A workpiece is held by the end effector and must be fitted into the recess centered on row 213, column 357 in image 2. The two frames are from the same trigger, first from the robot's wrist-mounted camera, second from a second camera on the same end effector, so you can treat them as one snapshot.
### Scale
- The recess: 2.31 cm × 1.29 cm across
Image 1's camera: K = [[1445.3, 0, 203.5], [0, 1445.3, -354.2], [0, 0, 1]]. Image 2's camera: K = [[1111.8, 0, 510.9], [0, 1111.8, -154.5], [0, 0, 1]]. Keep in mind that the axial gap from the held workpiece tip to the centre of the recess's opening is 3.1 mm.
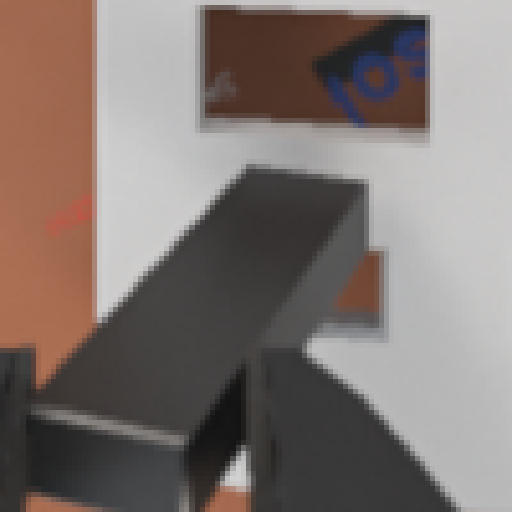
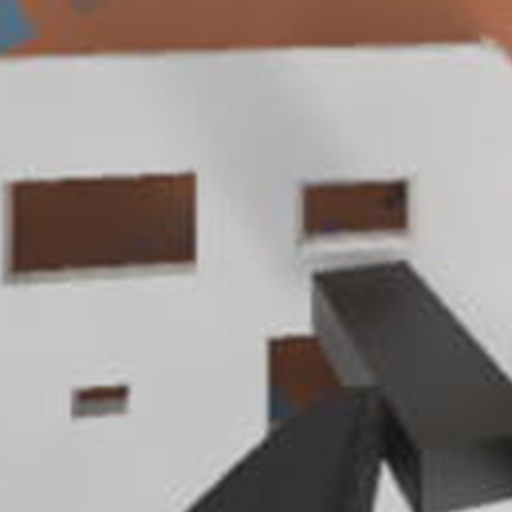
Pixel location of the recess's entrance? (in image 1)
(311, 288)
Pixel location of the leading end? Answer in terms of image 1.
(309, 203)
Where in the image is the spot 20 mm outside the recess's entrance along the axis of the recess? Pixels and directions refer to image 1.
(298, 346)
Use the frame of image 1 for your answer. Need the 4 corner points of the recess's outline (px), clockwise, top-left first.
(244, 245), (380, 255), (380, 332), (244, 320)
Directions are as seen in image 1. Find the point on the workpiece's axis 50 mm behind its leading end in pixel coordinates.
(198, 346)
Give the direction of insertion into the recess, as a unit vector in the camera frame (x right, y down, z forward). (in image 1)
[0.18, -0.01, 0.98]
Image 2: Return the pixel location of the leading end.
(358, 290)
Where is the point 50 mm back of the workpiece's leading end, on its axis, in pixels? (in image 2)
(426, 387)
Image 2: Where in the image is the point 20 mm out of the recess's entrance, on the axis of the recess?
(361, 244)
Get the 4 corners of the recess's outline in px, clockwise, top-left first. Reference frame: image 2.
(303, 187), (409, 181), (409, 239), (303, 246)
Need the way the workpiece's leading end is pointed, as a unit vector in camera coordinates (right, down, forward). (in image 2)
[-0.37, 0.03, 0.93]
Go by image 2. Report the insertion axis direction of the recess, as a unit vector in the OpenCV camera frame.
[-0.18, 0.01, 0.98]
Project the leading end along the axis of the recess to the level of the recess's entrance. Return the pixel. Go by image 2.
(357, 285)
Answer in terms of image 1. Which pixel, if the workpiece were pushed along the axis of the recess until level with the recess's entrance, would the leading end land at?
(310, 196)
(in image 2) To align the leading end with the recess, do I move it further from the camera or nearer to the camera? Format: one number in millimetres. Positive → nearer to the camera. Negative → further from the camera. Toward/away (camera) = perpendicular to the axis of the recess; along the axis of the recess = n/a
15.6
